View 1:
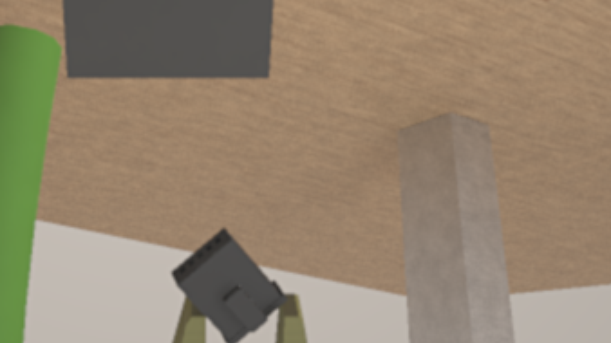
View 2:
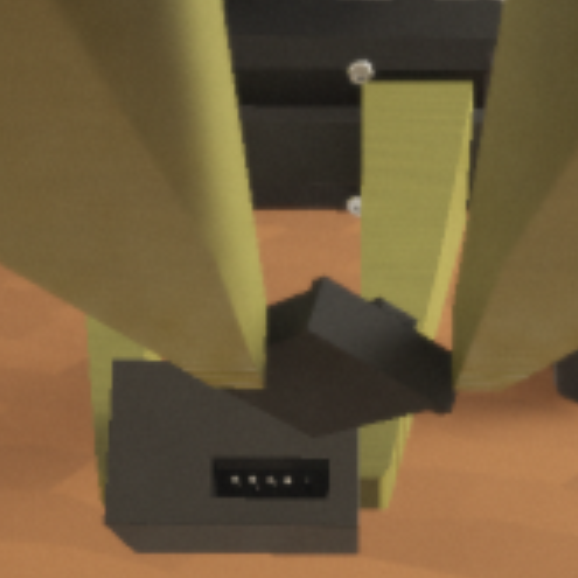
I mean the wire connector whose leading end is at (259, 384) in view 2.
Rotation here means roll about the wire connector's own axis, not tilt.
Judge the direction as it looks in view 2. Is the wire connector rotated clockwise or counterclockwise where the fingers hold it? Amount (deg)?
20° clockwise

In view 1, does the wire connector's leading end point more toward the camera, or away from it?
Toward

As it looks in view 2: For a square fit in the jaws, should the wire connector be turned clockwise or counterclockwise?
Counterclockwise
